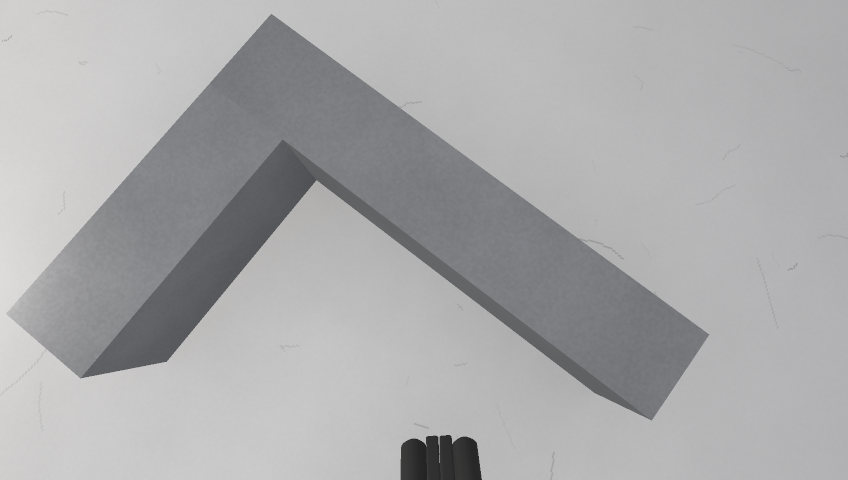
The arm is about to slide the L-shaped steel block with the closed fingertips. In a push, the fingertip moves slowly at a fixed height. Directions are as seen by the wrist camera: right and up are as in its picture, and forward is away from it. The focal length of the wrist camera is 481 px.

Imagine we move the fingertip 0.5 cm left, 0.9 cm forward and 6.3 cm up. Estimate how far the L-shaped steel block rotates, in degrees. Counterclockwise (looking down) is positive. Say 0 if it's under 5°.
26
